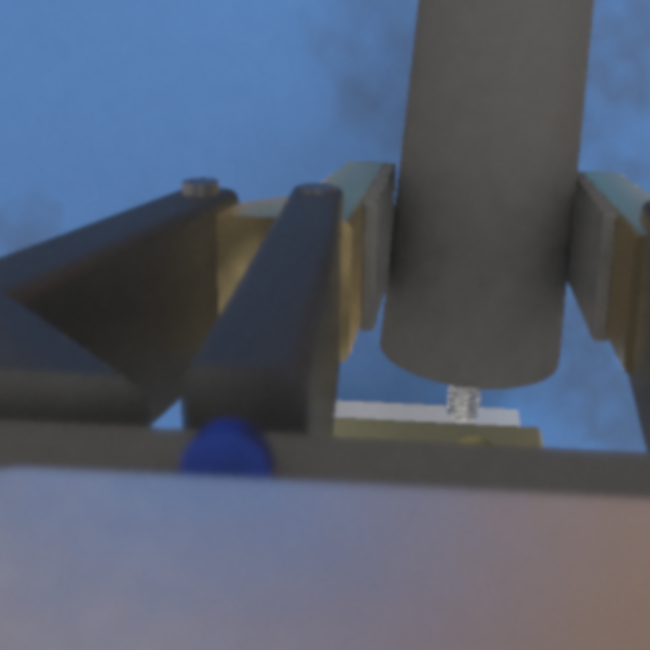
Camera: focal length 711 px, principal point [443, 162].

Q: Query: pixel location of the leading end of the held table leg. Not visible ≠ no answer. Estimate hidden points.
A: [462, 414]
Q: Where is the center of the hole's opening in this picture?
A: [474, 445]
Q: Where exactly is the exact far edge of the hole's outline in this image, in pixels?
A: [475, 436]
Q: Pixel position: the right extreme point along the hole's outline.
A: [492, 446]
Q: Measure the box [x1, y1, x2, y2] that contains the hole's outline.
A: [456, 436, 492, 455]
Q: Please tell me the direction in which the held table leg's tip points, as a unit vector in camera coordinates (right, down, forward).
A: [-0.09, 0.99, 0.14]
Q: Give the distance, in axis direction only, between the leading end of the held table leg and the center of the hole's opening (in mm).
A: 4.2 mm
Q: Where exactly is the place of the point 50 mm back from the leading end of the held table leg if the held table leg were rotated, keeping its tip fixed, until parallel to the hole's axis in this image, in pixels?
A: [475, 140]
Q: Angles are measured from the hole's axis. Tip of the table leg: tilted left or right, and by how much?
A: Left by 3.0°
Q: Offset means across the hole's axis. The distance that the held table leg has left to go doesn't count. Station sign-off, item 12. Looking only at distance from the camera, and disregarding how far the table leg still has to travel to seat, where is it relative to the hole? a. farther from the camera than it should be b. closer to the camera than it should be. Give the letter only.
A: a
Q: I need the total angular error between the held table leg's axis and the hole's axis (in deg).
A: 3.0°
